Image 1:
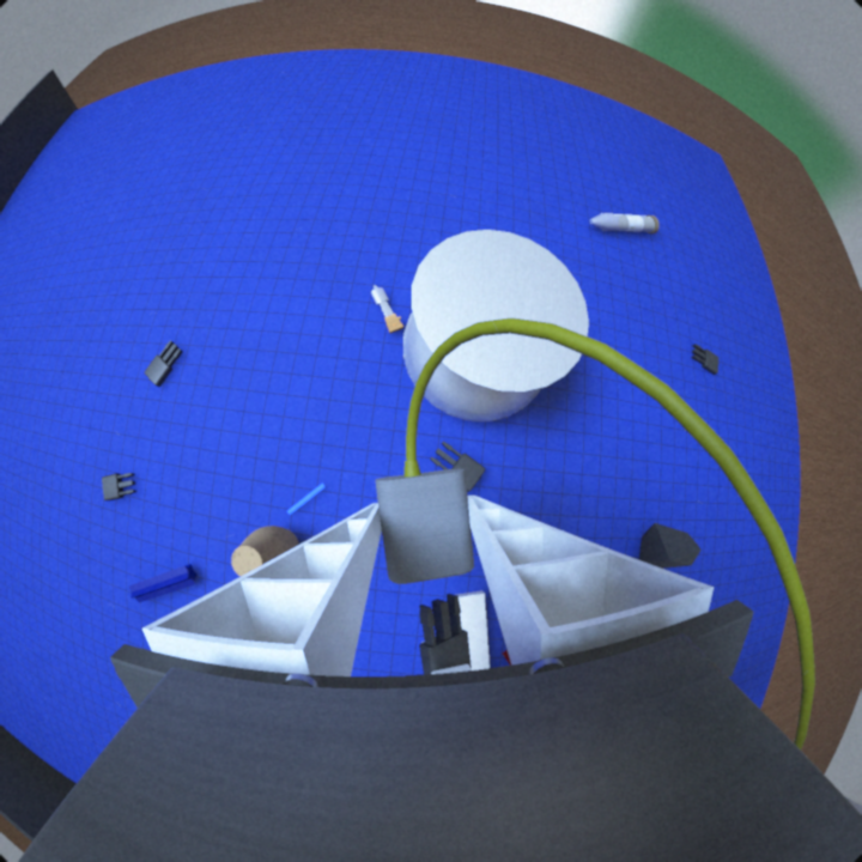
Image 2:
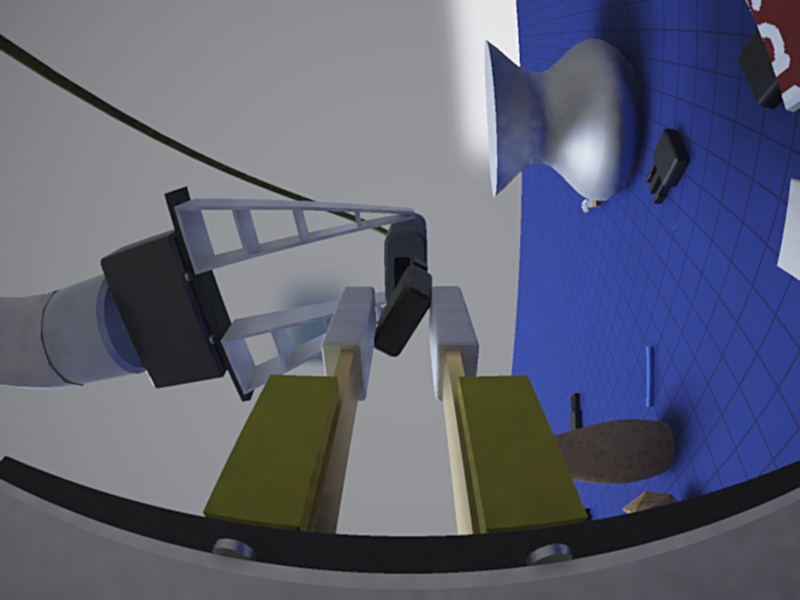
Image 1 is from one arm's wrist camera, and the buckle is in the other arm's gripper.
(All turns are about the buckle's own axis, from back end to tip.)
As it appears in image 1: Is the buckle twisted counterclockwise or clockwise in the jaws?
counterclockwise
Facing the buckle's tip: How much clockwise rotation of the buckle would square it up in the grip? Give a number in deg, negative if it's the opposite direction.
28.7
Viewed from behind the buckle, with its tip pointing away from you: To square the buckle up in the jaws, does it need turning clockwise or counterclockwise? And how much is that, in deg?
counterclockwise, 28.7°
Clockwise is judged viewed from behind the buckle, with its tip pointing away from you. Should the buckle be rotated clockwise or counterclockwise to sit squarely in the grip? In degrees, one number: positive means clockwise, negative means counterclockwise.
-28.7
